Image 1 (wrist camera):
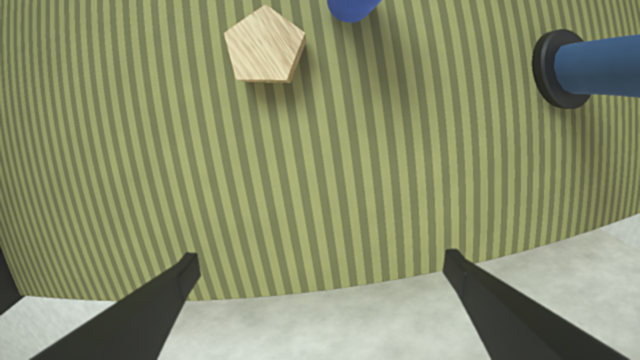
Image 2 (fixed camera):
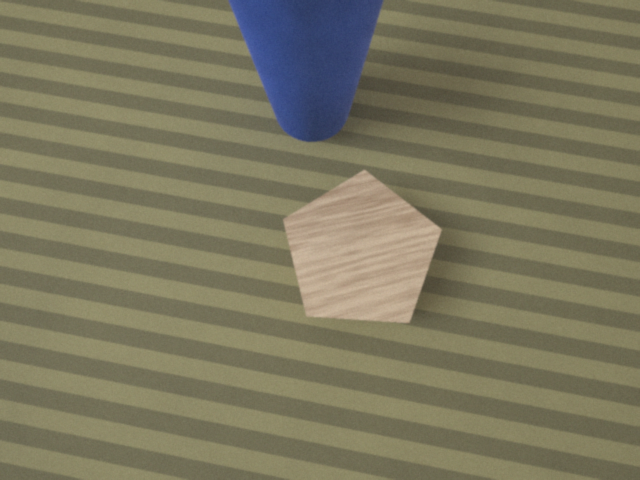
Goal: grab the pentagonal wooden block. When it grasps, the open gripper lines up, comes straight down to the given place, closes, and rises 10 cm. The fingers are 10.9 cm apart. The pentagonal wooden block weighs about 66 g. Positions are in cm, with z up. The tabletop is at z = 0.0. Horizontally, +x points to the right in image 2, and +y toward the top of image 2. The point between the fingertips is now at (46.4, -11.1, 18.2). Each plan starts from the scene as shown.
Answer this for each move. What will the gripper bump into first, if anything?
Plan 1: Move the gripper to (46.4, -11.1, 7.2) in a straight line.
Nothing
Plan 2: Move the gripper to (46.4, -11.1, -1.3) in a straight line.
The table
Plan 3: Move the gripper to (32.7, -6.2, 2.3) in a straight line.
The pentagonal wooden block
